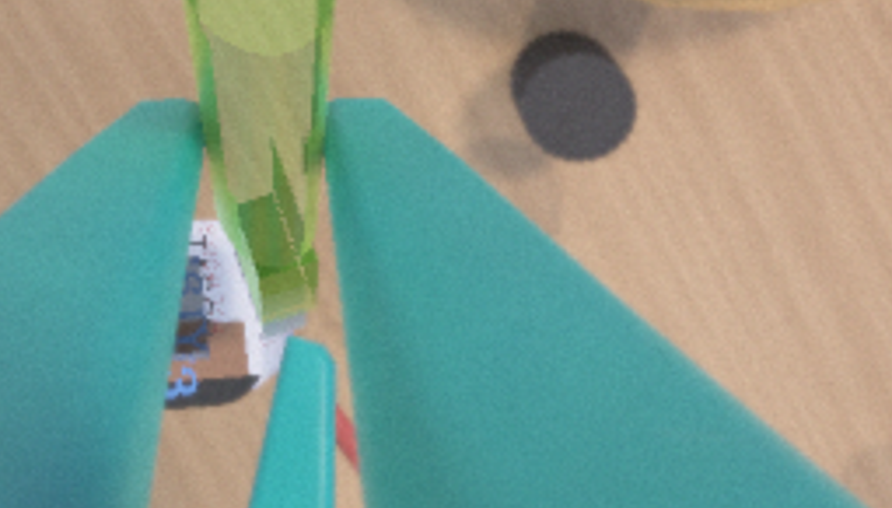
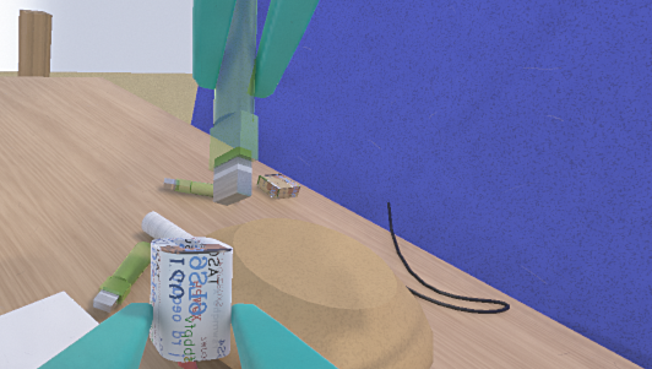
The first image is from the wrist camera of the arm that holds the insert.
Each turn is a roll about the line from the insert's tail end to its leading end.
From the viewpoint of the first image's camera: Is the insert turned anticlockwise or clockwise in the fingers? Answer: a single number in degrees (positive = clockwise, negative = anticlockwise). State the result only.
-18.1
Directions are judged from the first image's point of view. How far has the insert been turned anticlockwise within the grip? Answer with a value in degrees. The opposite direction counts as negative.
+18.1
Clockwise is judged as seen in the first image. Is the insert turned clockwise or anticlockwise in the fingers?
Anticlockwise
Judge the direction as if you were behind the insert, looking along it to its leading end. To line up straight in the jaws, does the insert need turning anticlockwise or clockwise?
Clockwise
